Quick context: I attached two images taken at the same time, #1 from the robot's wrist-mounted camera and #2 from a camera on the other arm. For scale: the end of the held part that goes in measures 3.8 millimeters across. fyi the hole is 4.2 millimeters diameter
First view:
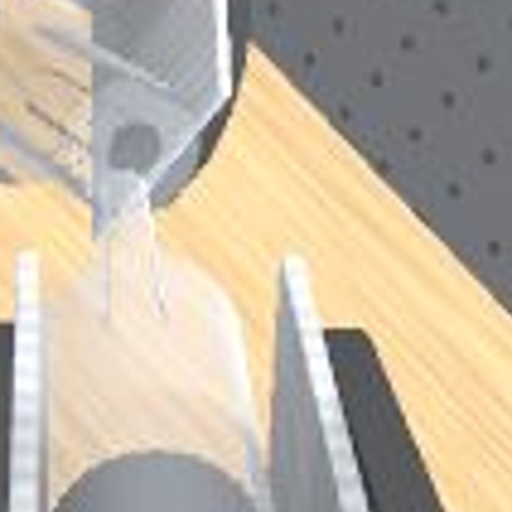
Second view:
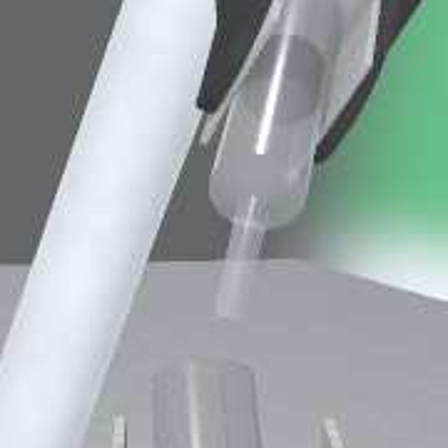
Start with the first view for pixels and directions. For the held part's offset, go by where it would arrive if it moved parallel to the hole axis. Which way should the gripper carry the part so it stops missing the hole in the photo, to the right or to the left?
It should carry it to the right.
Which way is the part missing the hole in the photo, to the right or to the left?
It's missing it to the left.
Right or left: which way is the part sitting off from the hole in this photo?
left
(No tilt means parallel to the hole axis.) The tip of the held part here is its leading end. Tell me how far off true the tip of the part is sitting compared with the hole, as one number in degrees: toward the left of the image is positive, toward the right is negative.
-19°
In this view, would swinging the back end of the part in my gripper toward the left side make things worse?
Yes
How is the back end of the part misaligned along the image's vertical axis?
Tilted down
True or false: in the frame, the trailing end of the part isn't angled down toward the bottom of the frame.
False
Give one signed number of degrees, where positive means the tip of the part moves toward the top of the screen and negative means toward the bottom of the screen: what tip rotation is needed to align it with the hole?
-8
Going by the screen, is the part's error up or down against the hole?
The error is down on the screen.
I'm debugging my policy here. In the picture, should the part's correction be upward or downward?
Upward
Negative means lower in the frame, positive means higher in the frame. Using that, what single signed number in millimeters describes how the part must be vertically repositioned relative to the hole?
+0.8 mm
